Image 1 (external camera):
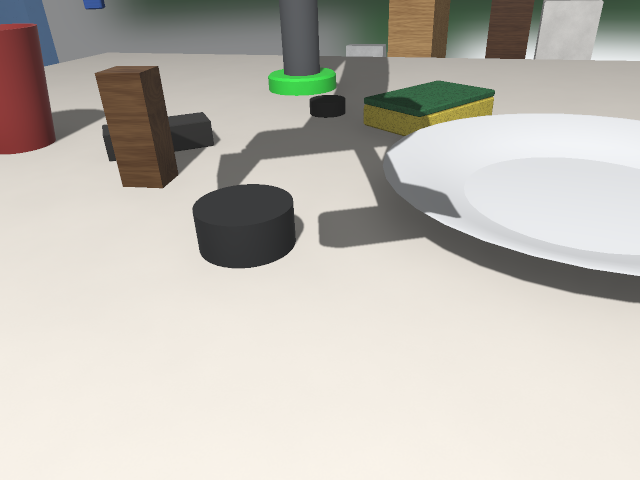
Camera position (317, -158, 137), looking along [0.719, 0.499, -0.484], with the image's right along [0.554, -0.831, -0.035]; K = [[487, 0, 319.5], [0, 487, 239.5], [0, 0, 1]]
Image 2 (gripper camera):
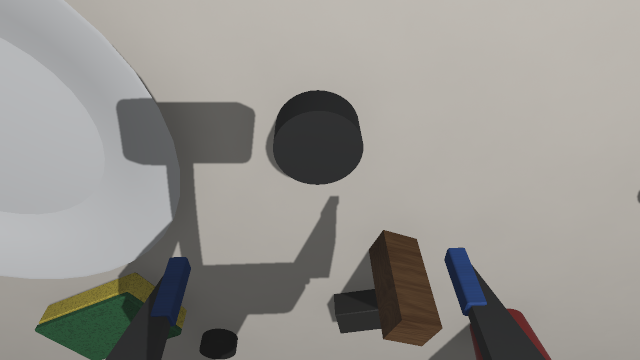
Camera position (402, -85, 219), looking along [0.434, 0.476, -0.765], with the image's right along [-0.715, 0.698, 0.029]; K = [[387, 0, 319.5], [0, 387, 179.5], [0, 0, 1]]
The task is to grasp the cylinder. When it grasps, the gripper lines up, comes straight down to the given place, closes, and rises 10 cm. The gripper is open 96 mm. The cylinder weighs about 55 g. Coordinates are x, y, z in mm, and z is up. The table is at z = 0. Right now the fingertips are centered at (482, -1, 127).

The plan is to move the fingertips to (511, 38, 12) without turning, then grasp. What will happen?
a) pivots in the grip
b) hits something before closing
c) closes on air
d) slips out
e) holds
d

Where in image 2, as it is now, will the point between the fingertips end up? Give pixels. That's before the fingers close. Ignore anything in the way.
(323, 168)

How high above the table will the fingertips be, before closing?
12 mm

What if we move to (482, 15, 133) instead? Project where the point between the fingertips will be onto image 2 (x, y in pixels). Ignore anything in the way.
(347, 289)

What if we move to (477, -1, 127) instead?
(326, 252)
